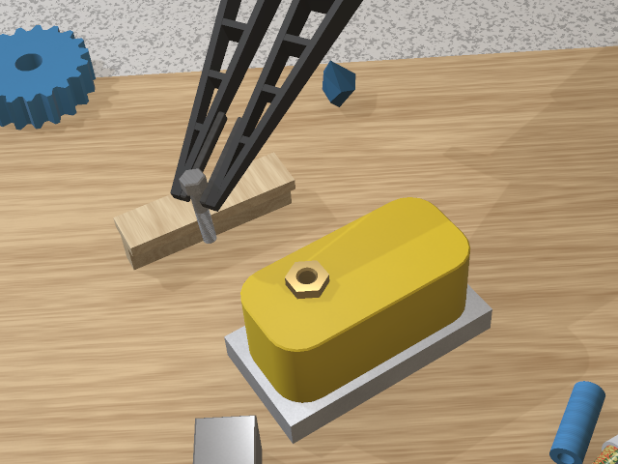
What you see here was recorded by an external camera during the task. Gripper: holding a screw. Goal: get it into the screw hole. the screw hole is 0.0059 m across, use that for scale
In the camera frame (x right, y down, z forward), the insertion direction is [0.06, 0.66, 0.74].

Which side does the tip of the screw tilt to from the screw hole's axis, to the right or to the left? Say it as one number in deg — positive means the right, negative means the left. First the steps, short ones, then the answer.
Tip at [210, 238]
30 mm back along its center line: [191, 176]
If it were straight, that would be at [198, 178]
The difference has a component of 6.7 px to the left
At about 3.05 px/mm, that's 6.7 / 3.05 = 2.2 mm
Its tail end leans asin(2.2 / 30) = 4° that way, so its tip points to the right
=> +4
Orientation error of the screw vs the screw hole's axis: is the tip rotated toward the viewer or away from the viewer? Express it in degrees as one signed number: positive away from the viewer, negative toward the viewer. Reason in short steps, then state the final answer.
Tip at [210, 238]
30 mm back along its center line: [191, 176]
If it were straight, that would be at [198, 178]
The difference has a component of 3.0 px away from the viewer
At about 2.14 px/mm, that's 3.0 / 2.14 = 1.4 mm
Its tail end leans asin(1.4 / 30) = 3° that way, so its tip points toward the viewer
=> -3
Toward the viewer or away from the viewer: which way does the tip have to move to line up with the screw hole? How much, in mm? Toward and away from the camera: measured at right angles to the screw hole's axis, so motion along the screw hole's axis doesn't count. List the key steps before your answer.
Tip at [210, 238], screw hole at [306, 275]
Gap along the axis ≈ 3.9 mm
Pushed straight in, it lands at [211, 246]
Its miss has a component of 42.6 px away from the viewer
Scale that way ≈ 2.19 px/mm
Offset = 42.6 / 2.19 = 19.5 mm
=> 19.5 mm toward
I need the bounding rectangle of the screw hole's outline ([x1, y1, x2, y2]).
[298, 269, 315, 282]
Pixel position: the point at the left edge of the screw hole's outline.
[298, 277]
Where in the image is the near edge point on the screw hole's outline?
[308, 282]
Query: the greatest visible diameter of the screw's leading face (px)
14
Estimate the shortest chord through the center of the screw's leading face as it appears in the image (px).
10
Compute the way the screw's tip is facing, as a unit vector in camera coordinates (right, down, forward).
[0.13, 0.69, 0.72]
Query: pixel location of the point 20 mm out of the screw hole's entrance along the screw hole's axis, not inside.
[303, 237]
